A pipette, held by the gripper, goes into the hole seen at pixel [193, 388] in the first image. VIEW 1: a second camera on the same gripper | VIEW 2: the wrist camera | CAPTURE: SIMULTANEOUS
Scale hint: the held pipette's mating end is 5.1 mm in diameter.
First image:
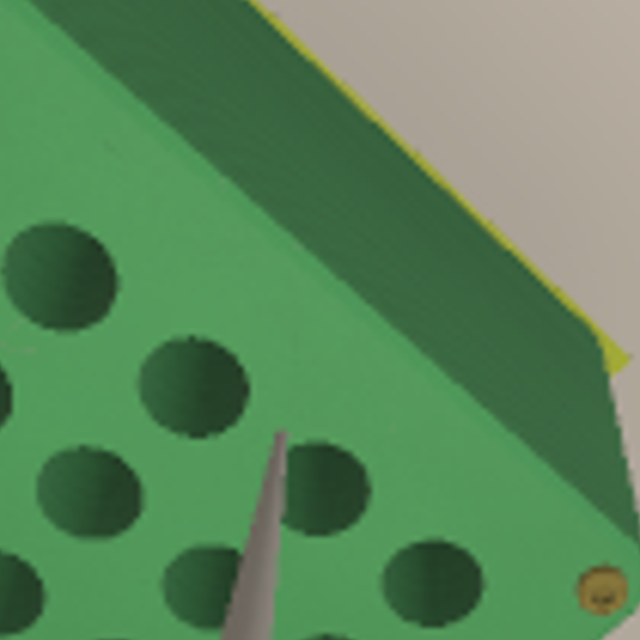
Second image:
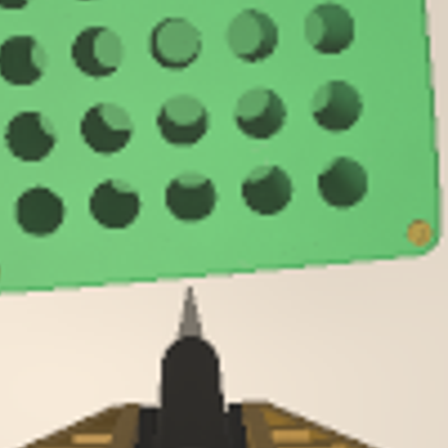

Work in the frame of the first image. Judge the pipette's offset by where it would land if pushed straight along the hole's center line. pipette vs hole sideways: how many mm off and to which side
8.2 mm, right

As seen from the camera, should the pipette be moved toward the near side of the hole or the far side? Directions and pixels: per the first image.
far
